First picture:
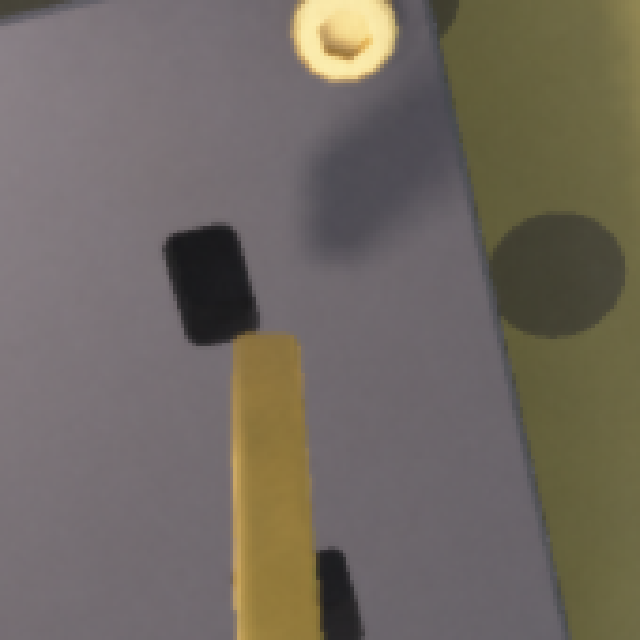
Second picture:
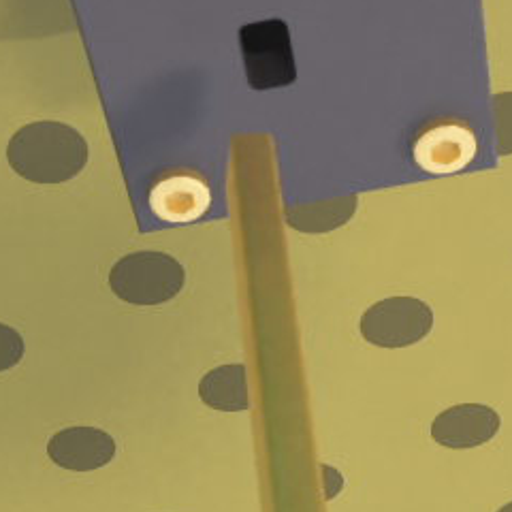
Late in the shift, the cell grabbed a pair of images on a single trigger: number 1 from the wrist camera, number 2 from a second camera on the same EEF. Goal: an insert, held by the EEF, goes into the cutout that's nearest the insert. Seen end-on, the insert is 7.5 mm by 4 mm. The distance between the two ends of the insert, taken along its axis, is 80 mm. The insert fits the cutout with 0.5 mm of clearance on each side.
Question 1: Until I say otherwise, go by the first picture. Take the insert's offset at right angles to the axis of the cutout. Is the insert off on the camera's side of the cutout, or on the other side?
the camera's side

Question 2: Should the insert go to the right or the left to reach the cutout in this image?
The left

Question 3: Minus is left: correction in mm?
-3 mm

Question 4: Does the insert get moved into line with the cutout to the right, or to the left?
left

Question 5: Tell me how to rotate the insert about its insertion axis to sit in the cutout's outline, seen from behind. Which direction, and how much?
Counterclockwise, 14 degrees

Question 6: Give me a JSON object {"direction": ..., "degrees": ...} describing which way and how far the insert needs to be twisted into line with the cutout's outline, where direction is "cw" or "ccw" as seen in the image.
{"direction": "ccw", "degrees": 14}

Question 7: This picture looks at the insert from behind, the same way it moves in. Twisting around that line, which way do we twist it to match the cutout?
Counterclockwise.
